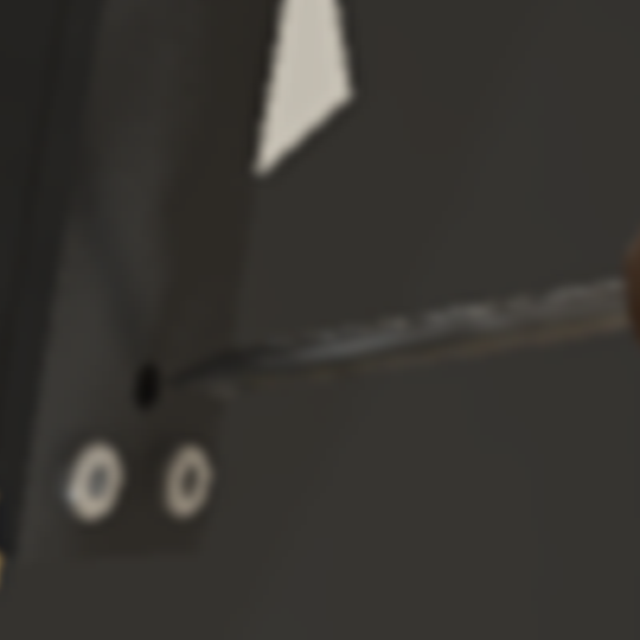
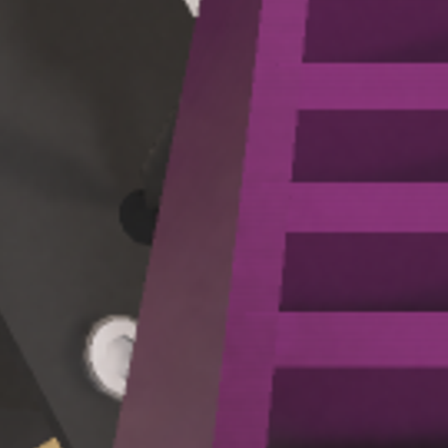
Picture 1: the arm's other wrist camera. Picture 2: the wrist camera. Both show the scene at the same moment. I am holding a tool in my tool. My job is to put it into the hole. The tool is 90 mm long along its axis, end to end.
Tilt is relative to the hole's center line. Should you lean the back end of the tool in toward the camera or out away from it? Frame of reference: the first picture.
toward
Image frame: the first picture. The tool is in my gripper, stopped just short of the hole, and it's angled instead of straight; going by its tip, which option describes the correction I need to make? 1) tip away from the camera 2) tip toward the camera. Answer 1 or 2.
1
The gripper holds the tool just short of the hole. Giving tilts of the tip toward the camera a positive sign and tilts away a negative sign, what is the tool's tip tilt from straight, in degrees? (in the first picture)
+5°
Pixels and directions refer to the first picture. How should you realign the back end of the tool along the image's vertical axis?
Tilt it down
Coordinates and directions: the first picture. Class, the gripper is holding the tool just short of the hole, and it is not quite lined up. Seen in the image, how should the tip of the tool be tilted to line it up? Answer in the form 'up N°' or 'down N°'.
up 17°
